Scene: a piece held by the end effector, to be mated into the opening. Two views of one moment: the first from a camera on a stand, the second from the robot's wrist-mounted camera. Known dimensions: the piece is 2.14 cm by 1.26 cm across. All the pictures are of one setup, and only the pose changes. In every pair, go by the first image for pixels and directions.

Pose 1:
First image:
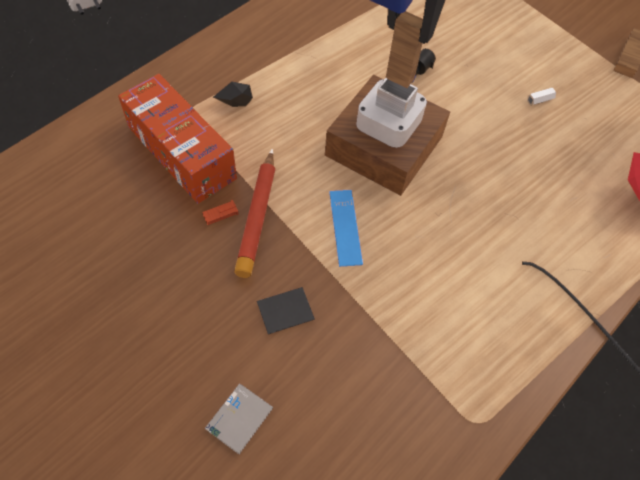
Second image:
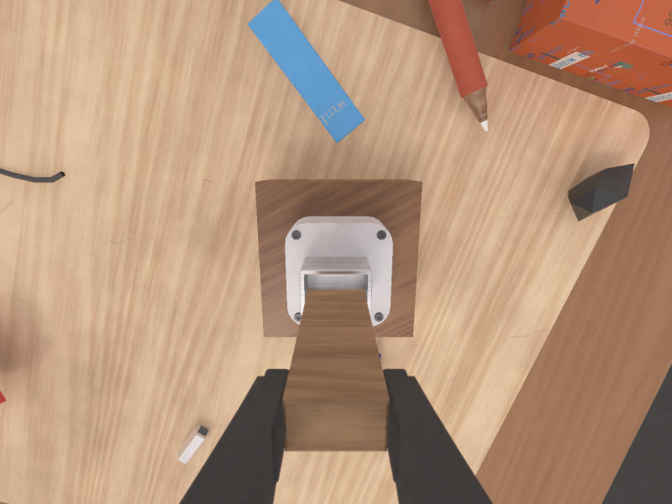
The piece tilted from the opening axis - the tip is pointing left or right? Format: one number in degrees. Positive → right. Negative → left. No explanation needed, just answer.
0
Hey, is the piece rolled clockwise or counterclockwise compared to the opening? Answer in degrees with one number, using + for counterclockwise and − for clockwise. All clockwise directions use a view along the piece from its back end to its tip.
0
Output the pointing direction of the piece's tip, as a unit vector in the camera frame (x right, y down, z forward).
[-0.04, 0.51, 0.86]
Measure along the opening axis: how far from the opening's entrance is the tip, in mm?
10.6 mm

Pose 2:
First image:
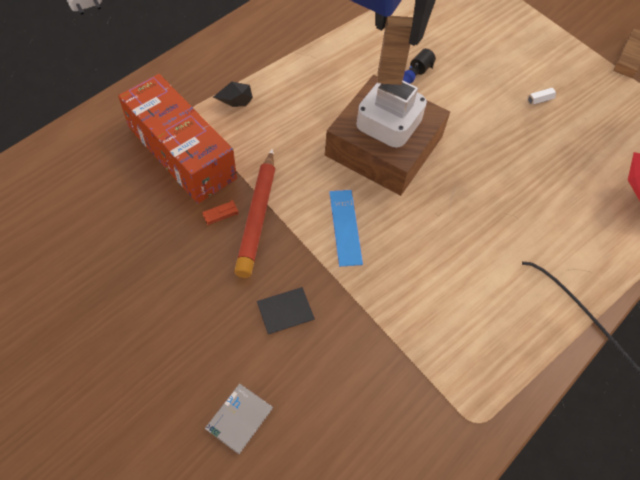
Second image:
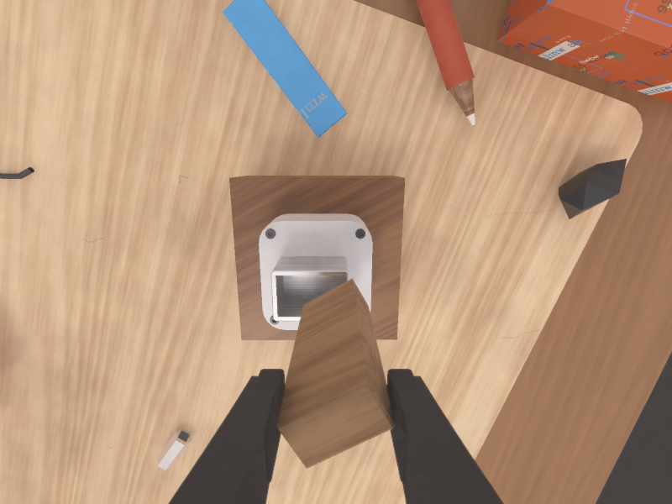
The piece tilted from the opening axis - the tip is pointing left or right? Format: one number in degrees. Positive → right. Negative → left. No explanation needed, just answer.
0
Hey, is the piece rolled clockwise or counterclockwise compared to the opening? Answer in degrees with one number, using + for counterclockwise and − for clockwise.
30
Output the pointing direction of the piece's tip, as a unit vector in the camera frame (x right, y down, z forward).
[-0.04, 0.51, 0.86]
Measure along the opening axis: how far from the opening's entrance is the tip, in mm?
2.9 mm

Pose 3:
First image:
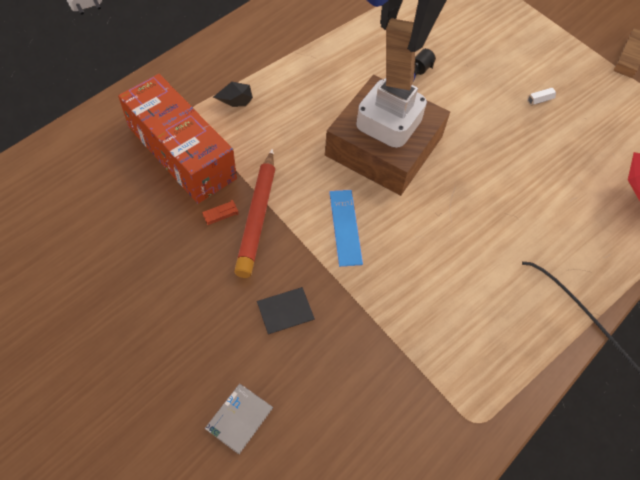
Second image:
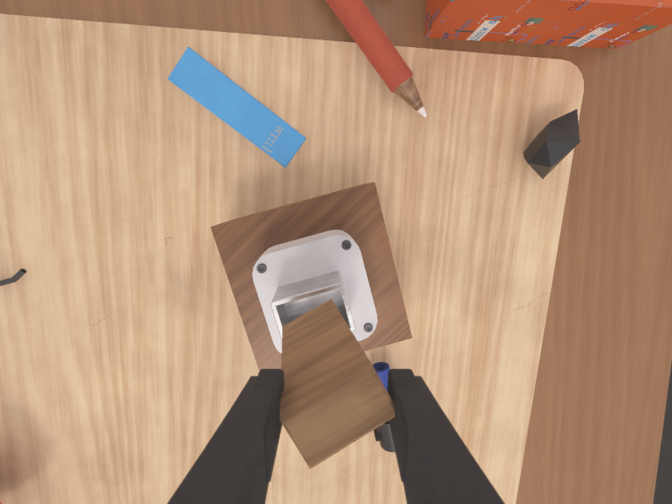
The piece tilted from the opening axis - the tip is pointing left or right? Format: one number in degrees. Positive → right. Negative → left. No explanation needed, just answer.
7
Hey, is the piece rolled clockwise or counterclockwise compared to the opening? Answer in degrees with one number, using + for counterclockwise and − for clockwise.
13
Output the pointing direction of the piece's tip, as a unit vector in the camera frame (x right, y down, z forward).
[0.09, 0.51, 0.85]
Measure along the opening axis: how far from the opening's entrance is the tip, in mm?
3.9 mm

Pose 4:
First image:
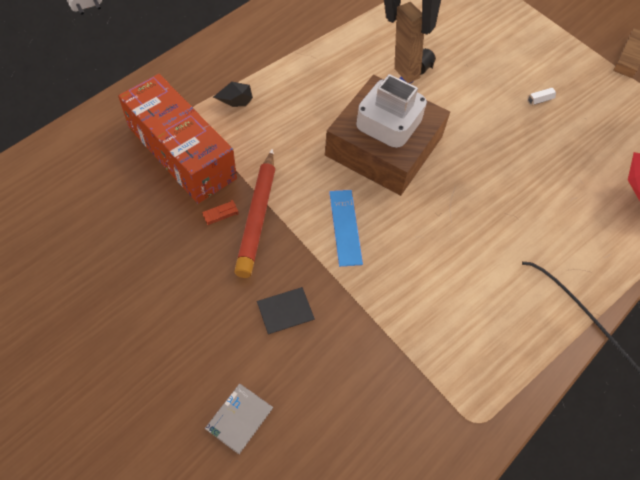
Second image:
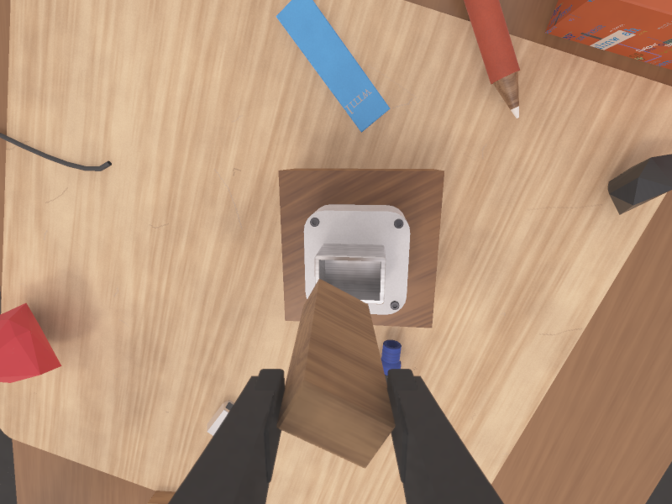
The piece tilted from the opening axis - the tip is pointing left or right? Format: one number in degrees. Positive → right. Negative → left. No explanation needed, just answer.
6
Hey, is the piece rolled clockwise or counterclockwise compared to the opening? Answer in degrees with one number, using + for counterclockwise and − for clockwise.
-29
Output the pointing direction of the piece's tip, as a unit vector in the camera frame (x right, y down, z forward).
[0.06, 0.55, 0.83]
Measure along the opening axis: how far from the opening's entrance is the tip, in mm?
15.7 mm

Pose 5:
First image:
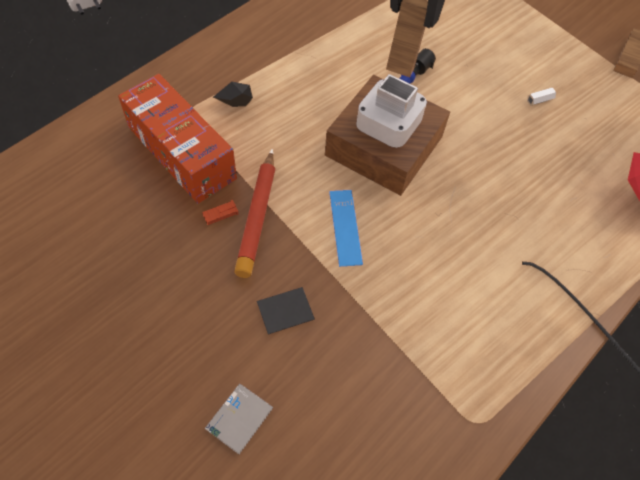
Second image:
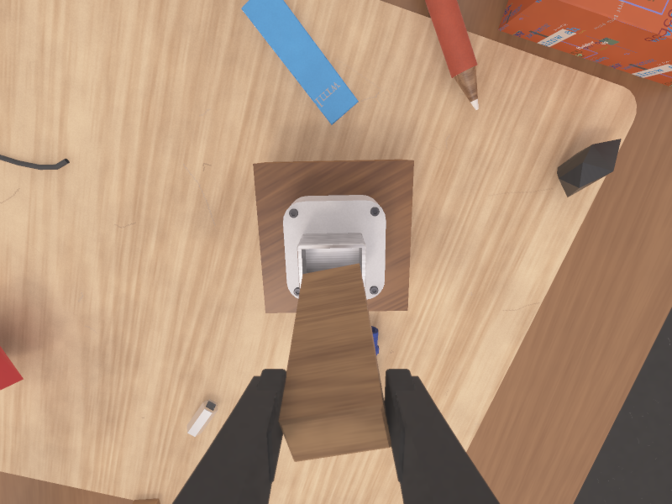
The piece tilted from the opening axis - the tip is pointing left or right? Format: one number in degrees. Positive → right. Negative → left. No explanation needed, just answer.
-3
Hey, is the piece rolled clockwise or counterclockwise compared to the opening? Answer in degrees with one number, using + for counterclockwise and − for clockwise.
11
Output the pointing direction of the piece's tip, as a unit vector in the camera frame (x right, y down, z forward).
[-0.11, 0.61, 0.78]
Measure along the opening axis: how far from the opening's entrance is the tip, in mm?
22.3 mm
